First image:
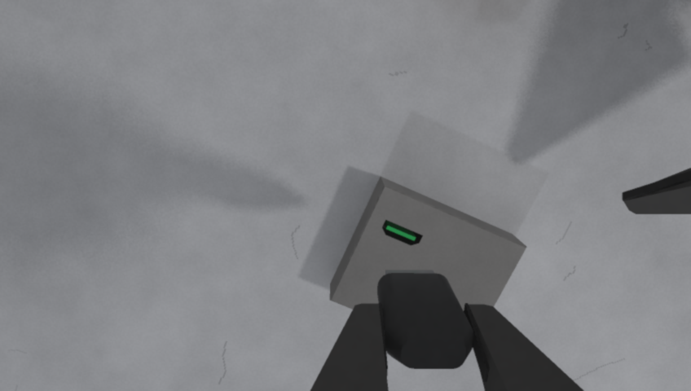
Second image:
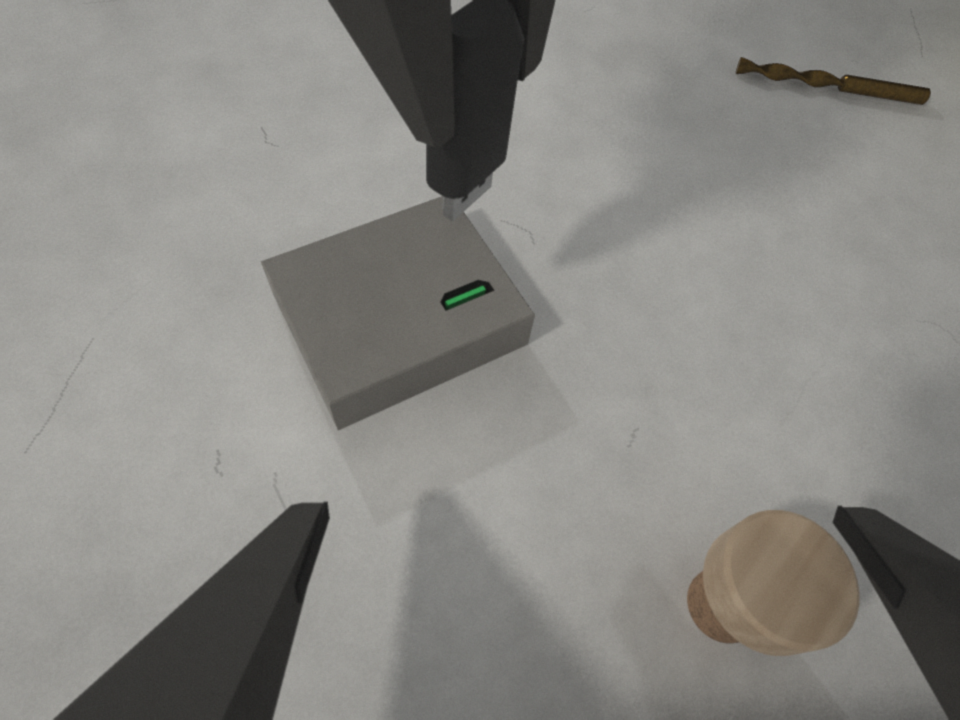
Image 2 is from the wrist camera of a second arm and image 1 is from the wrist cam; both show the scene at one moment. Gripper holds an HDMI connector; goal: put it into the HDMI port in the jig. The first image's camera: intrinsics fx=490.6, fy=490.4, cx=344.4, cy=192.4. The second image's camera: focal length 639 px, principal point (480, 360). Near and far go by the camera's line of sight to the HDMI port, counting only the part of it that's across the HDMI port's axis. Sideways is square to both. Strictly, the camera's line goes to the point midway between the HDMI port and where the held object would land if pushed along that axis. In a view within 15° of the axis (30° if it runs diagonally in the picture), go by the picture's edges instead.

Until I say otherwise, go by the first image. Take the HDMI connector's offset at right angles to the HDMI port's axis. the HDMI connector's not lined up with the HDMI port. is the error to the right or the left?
to the left
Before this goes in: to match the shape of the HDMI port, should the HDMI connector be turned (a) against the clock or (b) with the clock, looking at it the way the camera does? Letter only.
b
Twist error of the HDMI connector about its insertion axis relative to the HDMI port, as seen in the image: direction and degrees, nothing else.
counterclockwise 24°
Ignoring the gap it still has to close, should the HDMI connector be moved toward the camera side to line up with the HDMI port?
Yes
